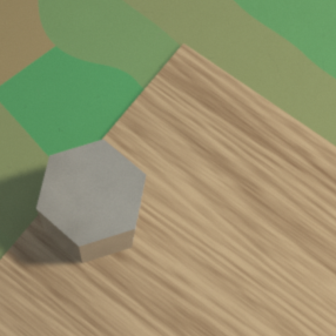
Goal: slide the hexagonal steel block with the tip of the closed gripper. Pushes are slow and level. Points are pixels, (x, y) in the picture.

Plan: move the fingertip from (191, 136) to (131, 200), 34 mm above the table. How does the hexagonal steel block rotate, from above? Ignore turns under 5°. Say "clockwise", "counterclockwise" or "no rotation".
clockwise
